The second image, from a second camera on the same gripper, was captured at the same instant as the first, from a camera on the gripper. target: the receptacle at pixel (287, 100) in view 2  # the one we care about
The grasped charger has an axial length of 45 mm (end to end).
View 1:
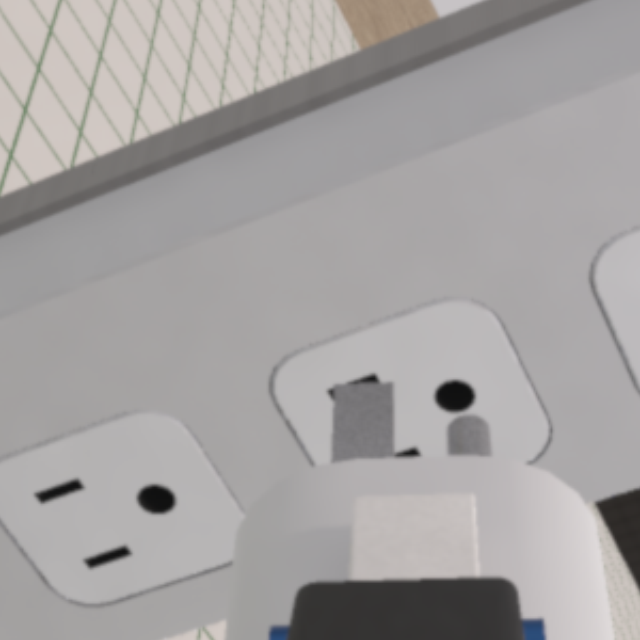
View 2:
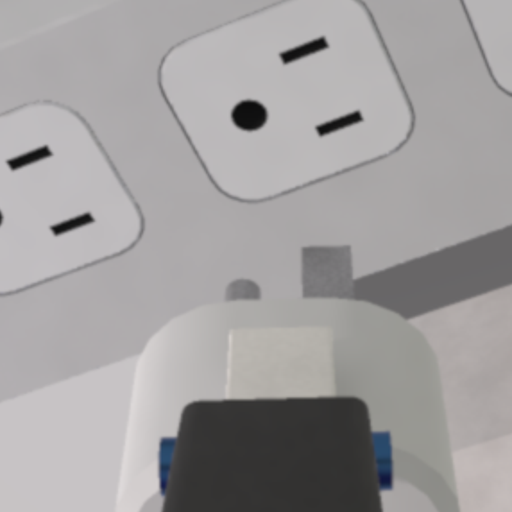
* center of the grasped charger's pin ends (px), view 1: [414, 430]
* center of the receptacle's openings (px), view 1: [411, 411]
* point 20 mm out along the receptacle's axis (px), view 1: [411, 516]
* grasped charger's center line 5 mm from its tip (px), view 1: [414, 460]
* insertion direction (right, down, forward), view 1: [0.00, -0.57, 0.82]
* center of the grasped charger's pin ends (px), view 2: [287, 290]
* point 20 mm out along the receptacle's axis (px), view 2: [290, 180]
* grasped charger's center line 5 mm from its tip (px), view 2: [287, 313]
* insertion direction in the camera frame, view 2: [-0.01, -0.57, 0.82]
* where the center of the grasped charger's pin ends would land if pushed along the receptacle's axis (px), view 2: [285, 190]
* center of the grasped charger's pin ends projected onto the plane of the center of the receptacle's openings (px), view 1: [414, 311]

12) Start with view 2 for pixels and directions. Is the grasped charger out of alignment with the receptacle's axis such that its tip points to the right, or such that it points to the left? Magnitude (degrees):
1° right

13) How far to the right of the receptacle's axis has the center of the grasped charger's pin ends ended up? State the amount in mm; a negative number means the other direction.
-0.8

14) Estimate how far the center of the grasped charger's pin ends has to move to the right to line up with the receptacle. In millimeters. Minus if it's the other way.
0.8

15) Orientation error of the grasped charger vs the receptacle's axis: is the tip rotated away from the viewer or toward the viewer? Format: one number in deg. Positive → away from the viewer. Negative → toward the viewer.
2

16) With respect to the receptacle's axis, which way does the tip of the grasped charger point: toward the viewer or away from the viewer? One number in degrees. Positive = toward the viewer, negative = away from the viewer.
-2

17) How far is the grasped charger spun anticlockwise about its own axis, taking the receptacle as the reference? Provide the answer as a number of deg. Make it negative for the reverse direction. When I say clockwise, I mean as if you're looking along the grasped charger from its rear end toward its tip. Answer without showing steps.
-22

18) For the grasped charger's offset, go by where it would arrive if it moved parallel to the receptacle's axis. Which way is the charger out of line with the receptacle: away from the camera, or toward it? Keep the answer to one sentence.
It is out of line away from the camera.

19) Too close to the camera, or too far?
Too far.

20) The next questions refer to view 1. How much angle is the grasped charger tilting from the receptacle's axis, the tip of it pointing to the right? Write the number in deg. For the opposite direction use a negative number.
-1
